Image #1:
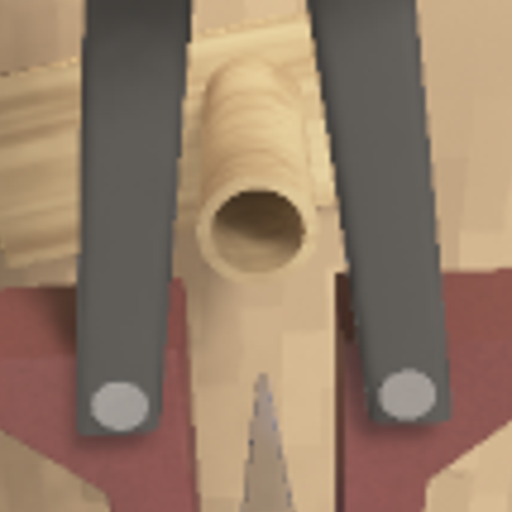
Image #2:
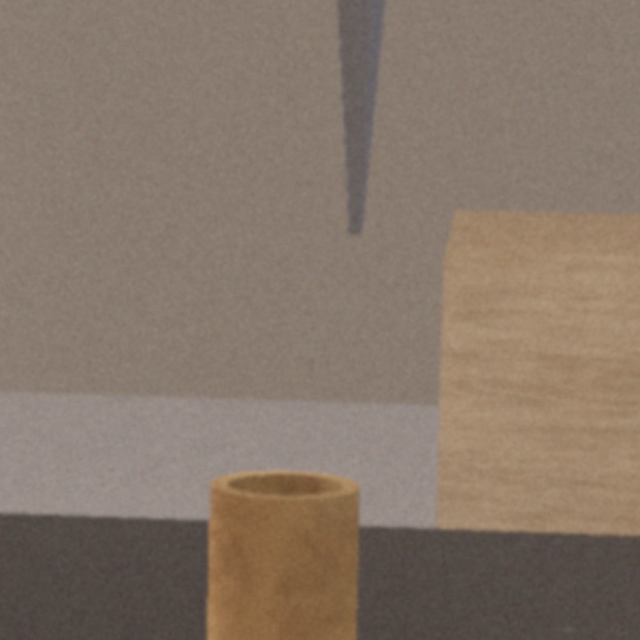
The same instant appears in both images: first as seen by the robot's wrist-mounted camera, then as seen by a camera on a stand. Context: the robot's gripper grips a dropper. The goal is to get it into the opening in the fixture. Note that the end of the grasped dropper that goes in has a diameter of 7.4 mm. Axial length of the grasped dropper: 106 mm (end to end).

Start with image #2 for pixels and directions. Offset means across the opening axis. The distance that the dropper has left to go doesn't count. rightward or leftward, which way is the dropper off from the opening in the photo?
rightward
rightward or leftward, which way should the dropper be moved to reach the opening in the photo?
leftward
